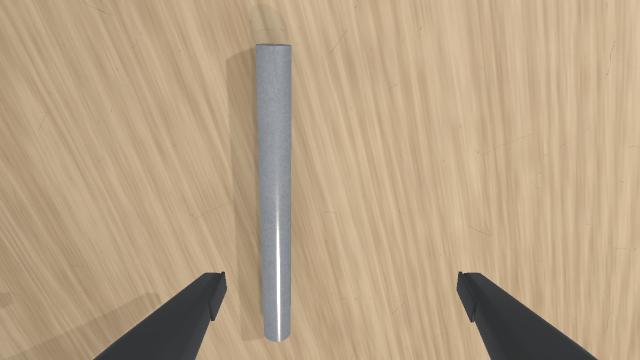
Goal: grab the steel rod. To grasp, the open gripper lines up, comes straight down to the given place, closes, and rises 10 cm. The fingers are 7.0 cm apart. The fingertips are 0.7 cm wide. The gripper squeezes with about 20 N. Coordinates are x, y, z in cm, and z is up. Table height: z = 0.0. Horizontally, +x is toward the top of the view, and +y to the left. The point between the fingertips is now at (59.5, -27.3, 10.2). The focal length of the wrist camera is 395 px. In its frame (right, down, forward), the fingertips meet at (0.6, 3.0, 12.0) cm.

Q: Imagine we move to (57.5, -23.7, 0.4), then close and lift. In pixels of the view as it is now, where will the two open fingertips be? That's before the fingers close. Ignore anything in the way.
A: (211, 200) and (336, 199)

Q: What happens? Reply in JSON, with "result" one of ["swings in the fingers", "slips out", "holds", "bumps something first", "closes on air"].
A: {"result": "holds"}

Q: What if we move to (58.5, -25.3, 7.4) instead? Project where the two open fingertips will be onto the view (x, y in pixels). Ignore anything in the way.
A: (197, 254) and (379, 253)

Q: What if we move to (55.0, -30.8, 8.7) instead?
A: (336, 355) and (524, 357)
